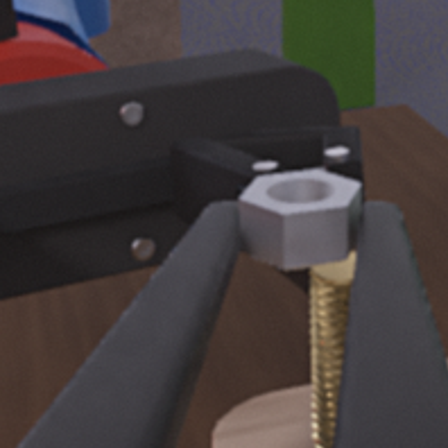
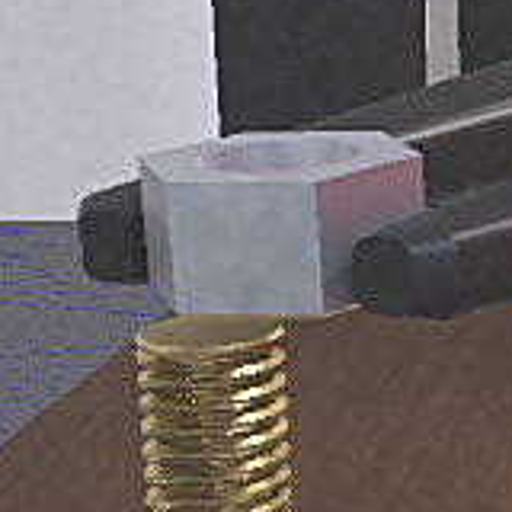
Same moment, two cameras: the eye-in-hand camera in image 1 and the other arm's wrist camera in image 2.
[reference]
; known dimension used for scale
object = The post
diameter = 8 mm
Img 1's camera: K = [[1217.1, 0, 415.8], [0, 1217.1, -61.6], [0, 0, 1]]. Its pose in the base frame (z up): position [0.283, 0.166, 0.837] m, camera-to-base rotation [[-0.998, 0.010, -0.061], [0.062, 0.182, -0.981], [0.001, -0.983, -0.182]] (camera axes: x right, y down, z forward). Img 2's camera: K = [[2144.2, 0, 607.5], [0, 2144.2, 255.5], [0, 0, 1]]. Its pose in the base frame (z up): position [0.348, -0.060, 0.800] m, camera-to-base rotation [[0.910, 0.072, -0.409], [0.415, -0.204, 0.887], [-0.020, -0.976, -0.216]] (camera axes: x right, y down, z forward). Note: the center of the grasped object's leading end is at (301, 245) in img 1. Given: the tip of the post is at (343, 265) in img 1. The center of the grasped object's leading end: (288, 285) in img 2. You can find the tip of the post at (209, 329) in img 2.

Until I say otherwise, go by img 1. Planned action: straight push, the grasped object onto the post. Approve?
Not yet. Move the grasped object 4.9 mm right. Then push it straight on.
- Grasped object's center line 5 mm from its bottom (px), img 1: (301, 205)
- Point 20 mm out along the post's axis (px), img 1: (341, 104)
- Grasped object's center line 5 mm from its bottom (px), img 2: (281, 190)
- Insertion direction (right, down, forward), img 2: [0.02, 0.98, 0.22]
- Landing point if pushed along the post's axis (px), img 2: (290, 337)
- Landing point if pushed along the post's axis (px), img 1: (302, 266)
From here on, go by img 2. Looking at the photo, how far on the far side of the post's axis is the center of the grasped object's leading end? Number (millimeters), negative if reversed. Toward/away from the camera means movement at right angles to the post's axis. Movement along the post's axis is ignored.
-2.7
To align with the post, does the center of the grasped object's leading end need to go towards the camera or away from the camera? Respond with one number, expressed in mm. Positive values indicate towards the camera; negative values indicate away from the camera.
-2.7
